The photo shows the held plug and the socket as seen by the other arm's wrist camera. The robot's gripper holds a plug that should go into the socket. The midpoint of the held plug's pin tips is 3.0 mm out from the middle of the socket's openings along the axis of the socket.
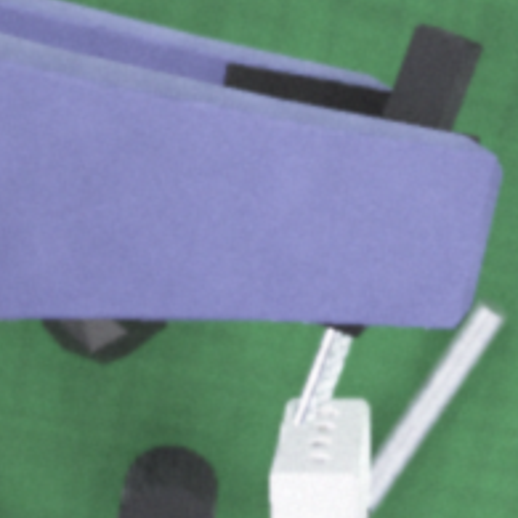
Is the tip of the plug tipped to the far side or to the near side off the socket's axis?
Near side

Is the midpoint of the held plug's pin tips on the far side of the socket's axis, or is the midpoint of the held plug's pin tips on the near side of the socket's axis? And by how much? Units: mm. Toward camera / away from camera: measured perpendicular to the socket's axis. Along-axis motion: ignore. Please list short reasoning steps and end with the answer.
Tip at [310, 412], socket at [321, 434]
Gap along the axis ≈ 3.0 mm
Pushed straight in, it lands at [310, 443]
Its miss has a component of 8.3 px to the near side
Scale that way ≈ 4.4 px/mm
Offset = 8.3 / 4.4 = 1.9 mm
Final answer: Near side, 1.9 mm

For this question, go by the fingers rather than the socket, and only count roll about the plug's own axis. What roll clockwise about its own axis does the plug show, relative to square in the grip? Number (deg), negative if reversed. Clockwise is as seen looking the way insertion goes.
30

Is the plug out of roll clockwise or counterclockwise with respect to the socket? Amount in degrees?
Clockwise, 8°

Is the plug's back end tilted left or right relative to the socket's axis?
Right

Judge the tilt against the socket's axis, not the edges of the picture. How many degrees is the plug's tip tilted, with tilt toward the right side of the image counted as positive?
-21°

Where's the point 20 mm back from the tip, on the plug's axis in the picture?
[389, 200]

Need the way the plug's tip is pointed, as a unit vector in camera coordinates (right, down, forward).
[-0.37, 0.91, 0.19]

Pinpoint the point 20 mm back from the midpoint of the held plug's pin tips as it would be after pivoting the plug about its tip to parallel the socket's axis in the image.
[304, 191]
